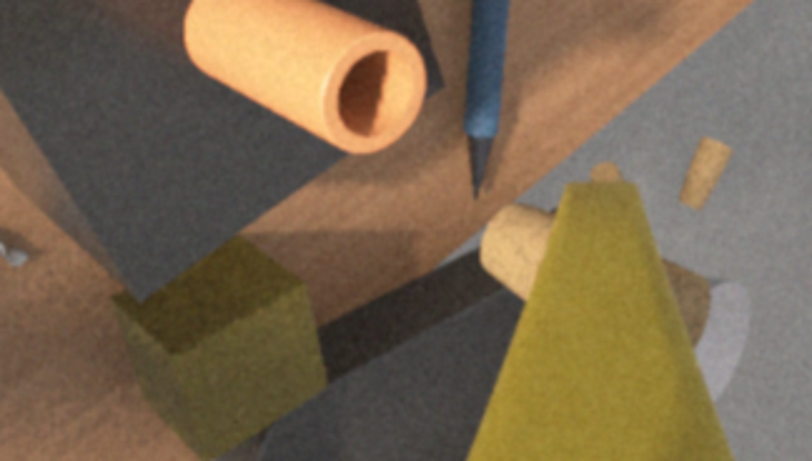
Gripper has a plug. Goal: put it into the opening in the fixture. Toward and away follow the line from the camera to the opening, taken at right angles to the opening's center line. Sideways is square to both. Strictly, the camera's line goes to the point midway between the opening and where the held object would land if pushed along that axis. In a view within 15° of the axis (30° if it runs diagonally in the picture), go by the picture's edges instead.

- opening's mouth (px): (376, 93)
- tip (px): (509, 238)
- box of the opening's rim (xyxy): [336, 49, 413, 137]
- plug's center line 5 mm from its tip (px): (529, 249)
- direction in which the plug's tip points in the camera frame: [-0.75, -0.30, 0.59]
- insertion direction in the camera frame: [-0.74, -0.30, 0.60]
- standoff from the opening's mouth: 0.037 m
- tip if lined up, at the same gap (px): (509, 158)
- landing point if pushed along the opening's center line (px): (380, 166)

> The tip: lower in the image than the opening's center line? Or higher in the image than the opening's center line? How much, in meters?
lower, 0.012 m

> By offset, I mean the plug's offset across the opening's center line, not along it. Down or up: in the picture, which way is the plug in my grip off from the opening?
down

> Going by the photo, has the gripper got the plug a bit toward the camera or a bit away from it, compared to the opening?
A bit away from the camera, 10 mm.

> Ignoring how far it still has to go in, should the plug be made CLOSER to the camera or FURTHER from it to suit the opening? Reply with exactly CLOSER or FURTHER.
CLOSER
